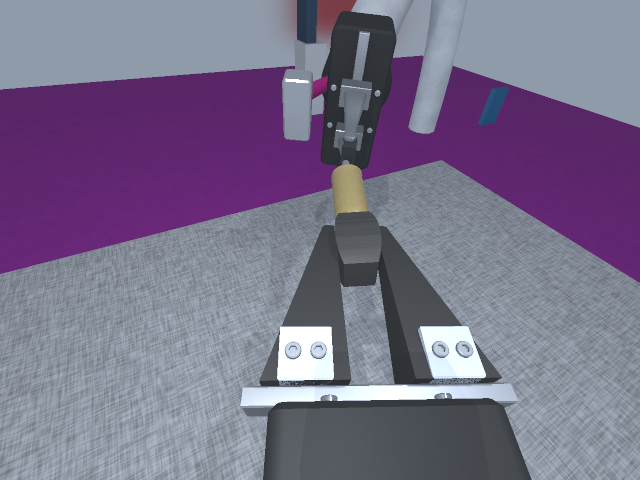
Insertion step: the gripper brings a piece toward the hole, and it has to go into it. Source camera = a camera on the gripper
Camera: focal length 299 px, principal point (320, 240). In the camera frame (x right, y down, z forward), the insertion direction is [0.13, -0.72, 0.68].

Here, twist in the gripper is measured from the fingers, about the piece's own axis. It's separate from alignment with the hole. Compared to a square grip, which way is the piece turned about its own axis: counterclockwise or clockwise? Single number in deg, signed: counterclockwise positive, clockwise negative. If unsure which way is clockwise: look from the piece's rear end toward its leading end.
7

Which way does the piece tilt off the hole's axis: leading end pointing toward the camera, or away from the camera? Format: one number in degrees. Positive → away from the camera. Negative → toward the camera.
-3

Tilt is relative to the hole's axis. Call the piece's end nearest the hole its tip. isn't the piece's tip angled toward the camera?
yes

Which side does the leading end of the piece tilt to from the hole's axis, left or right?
Left

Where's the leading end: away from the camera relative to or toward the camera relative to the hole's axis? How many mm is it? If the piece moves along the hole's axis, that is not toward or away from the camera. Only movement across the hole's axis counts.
Toward, 15.4 mm

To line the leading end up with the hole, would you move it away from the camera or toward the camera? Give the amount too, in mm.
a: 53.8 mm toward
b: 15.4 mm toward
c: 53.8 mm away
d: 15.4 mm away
d

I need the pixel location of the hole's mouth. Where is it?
(346, 166)

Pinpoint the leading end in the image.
(345, 170)

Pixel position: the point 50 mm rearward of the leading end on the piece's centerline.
(354, 232)

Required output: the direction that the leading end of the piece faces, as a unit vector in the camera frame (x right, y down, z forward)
[-0.03, -0.76, 0.65]
